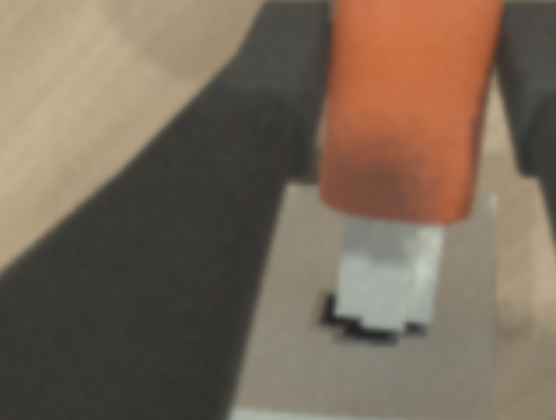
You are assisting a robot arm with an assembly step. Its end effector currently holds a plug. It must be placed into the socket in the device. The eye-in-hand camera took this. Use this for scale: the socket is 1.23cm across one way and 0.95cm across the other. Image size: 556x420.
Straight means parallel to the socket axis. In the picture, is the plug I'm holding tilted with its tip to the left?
Yes
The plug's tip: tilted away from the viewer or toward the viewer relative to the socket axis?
Toward
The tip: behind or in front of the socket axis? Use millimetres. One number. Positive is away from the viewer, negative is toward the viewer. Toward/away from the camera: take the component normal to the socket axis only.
0
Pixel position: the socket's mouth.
(370, 312)
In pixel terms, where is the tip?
(383, 307)
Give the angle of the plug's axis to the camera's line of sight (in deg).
60 degrees
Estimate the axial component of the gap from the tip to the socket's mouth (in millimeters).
1 mm
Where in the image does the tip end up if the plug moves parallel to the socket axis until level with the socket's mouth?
(383, 313)
